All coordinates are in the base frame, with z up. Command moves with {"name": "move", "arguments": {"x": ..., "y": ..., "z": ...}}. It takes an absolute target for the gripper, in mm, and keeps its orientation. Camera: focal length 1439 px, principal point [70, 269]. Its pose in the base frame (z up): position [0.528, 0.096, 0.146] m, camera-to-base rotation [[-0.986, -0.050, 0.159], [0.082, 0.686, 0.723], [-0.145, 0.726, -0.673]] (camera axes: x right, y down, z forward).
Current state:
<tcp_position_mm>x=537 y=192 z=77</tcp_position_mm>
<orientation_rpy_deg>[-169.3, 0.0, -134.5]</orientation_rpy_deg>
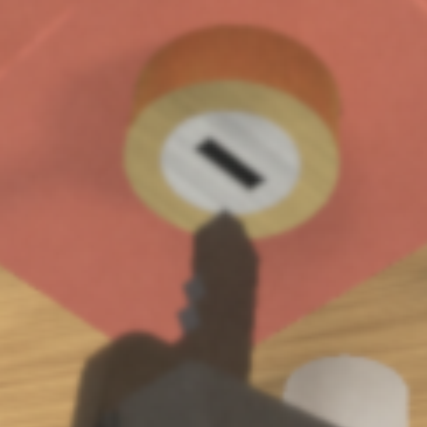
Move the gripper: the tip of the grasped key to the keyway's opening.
{"name": "move", "arguments": {"x": 537, "y": 192, "z": 69}}
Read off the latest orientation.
[-169.3, 0.0, -134.5]
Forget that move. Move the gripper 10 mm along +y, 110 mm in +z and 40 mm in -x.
{"name": "move", "arguments": {"x": 497, "y": 202, "z": 187}}
